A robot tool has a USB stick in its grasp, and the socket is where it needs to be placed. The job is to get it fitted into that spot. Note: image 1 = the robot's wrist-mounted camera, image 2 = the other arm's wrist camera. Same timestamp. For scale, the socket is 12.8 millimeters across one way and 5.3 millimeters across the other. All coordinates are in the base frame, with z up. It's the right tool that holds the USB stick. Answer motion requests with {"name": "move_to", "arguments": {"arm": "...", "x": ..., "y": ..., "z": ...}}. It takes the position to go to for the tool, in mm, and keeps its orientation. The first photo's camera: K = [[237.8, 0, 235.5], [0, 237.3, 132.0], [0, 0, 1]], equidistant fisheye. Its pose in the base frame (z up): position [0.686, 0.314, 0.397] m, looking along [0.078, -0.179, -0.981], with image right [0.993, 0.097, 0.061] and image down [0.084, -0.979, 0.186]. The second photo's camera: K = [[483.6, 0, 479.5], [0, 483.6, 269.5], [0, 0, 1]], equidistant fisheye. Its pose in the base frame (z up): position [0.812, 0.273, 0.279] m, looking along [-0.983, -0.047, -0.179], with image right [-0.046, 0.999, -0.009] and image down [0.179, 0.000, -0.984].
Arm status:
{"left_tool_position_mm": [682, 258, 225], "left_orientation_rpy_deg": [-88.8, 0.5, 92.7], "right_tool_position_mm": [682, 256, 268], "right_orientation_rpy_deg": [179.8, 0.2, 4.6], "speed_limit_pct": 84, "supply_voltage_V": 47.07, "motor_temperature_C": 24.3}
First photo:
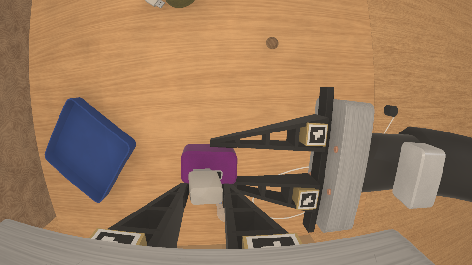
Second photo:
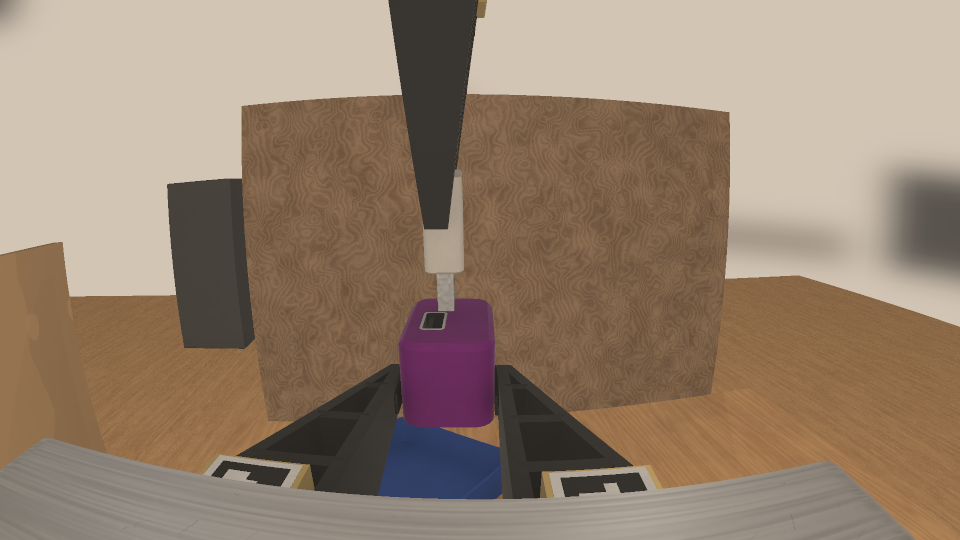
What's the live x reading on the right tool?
682 mm

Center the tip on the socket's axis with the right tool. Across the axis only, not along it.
{"name": "move_to", "arguments": {"arm": "right", "x": 689, "y": 253, "z": 268}}

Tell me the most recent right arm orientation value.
[179.8, 0.2, 4.6]
